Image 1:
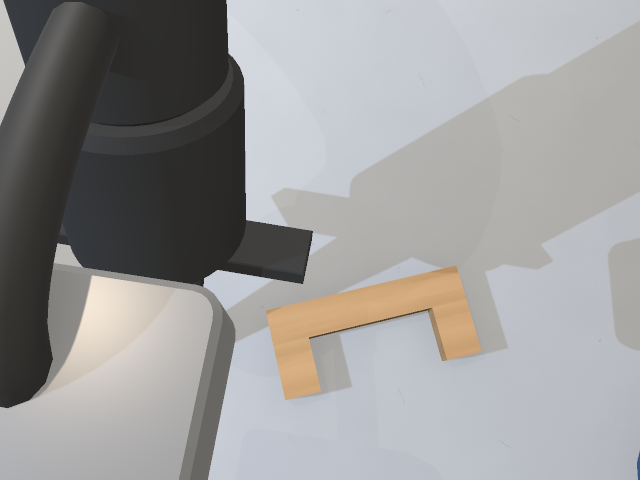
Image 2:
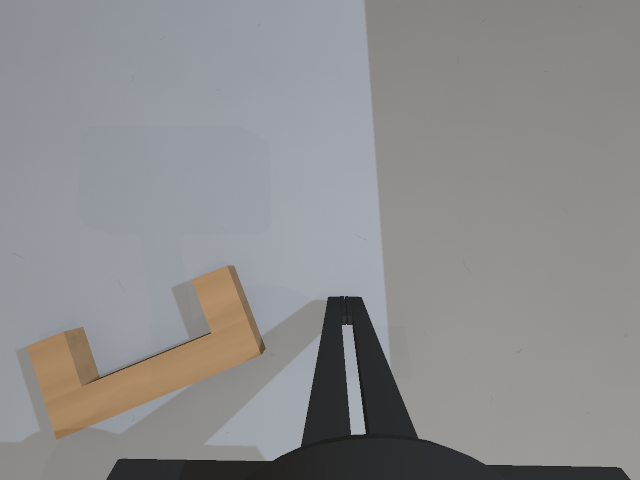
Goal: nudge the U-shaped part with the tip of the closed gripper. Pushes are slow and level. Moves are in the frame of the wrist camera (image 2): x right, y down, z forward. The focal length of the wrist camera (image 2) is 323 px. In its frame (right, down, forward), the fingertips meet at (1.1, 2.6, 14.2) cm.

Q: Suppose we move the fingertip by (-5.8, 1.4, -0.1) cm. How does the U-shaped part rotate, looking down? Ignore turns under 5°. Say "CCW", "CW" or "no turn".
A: no turn

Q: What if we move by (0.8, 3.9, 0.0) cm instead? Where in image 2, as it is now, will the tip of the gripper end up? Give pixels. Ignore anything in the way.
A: (361, 389)
